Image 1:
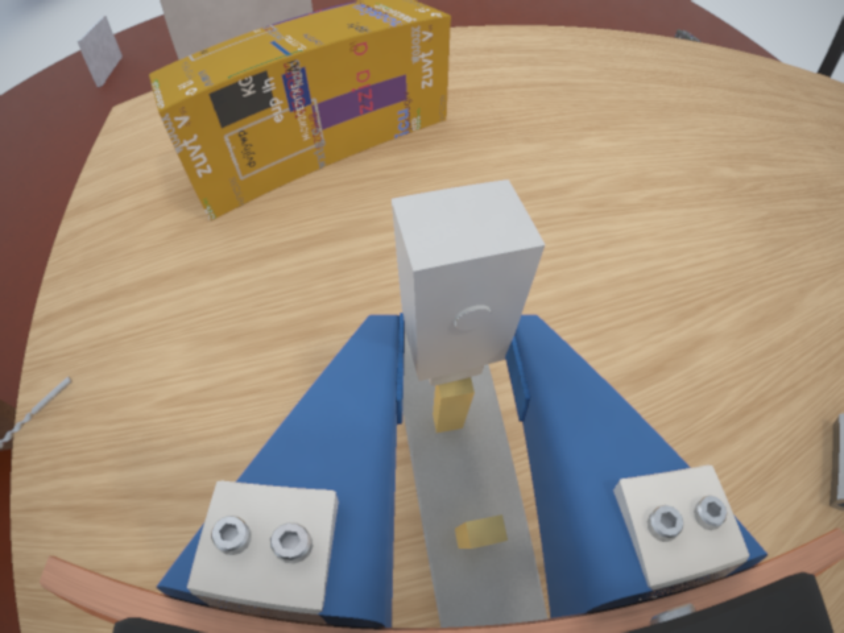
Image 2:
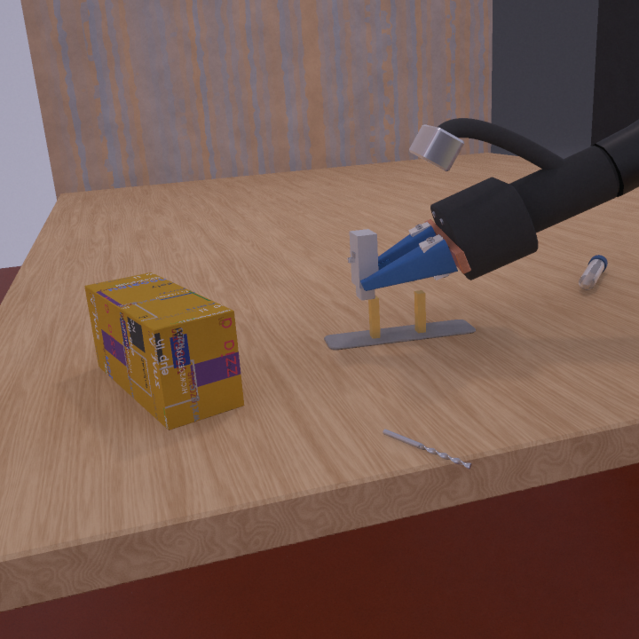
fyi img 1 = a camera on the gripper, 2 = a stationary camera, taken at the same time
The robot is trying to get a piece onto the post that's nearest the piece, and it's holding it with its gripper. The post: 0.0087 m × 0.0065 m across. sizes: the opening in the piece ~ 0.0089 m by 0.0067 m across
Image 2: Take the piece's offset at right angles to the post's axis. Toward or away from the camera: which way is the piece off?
Toward the camera
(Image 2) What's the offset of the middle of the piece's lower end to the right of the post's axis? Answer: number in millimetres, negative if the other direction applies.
-6
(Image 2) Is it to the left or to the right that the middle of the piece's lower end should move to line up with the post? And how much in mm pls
6 mm right
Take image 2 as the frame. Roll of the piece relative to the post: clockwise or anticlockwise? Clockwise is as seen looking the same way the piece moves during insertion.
anticlockwise
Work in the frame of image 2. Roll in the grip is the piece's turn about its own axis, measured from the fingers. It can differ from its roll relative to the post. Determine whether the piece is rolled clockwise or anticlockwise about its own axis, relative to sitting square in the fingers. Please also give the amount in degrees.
14 deg anticlockwise
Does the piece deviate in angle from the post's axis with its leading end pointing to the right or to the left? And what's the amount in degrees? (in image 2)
0 deg
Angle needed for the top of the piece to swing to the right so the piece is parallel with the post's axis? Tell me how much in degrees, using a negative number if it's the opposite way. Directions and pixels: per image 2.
0
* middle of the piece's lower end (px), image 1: (451, 360)
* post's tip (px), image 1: (455, 383)
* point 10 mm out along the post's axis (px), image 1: (458, 367)
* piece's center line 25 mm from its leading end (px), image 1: (456, 309)
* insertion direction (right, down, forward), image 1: [0.01, 0.52, 0.85]
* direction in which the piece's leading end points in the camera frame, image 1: [0.02, 0.52, 0.85]
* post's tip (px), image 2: (373, 297)
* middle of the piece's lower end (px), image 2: (365, 297)
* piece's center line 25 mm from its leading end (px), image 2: (364, 266)
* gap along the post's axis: 1 mm
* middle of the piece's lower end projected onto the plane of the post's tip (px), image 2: (365, 298)
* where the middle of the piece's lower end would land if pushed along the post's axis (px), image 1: (450, 361)
